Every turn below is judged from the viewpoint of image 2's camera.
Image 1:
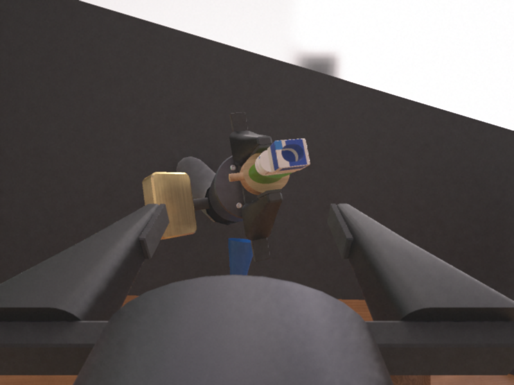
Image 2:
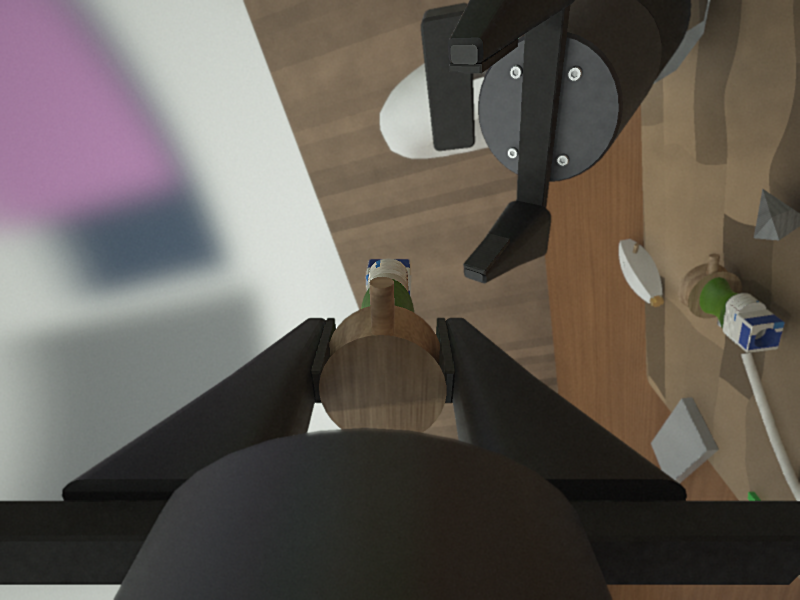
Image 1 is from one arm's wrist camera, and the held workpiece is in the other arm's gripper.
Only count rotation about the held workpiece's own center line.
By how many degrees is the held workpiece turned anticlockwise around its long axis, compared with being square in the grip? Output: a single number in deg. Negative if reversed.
0.0
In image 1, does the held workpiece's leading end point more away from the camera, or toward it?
Toward
